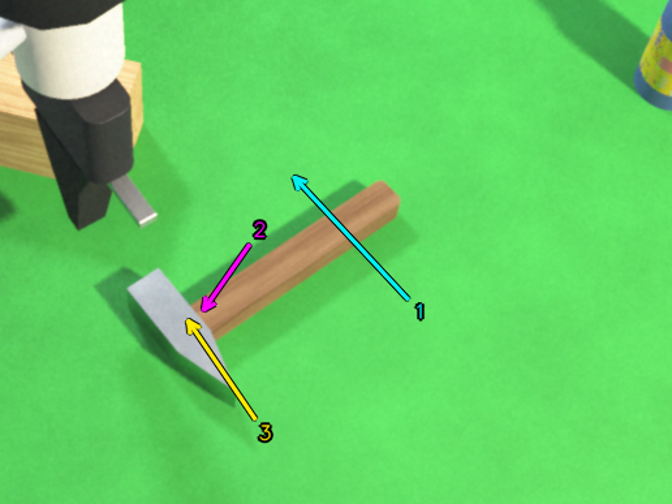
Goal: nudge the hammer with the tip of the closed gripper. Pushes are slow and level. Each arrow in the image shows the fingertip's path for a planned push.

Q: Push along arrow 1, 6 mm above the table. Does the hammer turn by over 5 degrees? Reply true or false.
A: true
